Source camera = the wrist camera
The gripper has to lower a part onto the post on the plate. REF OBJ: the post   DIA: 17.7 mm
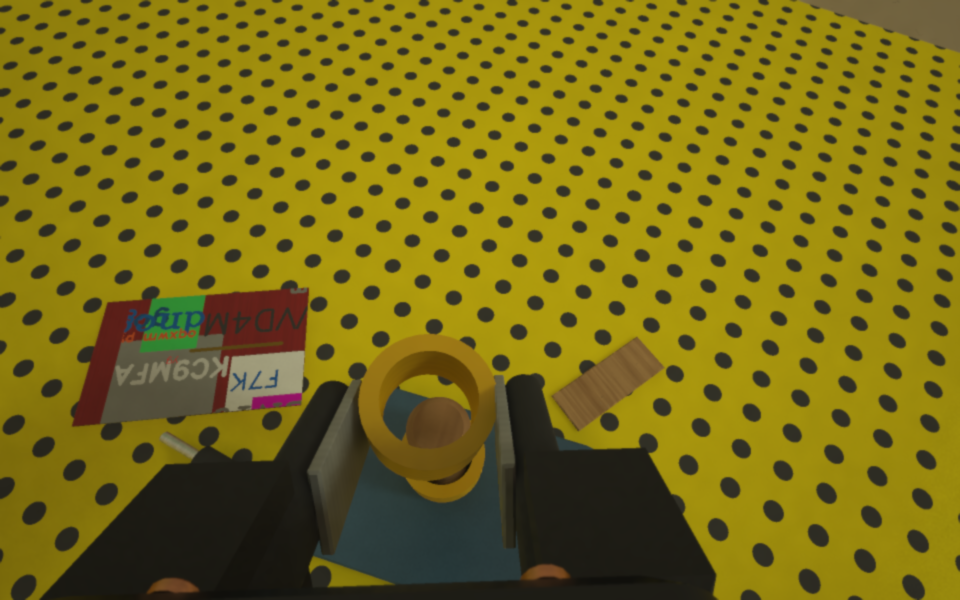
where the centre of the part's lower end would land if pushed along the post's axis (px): [431, 431]

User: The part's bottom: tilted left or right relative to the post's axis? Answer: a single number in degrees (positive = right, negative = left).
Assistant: -5
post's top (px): [438, 426]
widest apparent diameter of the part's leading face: 123 px
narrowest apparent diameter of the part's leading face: 120 px
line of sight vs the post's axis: 13°

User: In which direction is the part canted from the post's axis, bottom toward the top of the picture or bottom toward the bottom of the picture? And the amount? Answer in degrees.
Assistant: 0°

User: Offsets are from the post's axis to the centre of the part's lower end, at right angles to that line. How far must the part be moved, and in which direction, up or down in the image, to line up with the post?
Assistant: 1.2 mm up

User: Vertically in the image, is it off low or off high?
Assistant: Low
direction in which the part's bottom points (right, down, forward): [-0.12, 0.47, 0.87]
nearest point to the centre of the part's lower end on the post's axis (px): [435, 411]
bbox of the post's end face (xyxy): [412, 401, 463, 453]
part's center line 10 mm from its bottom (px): [428, 404]
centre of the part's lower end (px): [427, 416]
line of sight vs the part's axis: 14°

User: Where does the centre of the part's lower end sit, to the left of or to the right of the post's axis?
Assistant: left

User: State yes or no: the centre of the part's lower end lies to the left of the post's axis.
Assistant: yes
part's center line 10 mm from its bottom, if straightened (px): [424, 405]
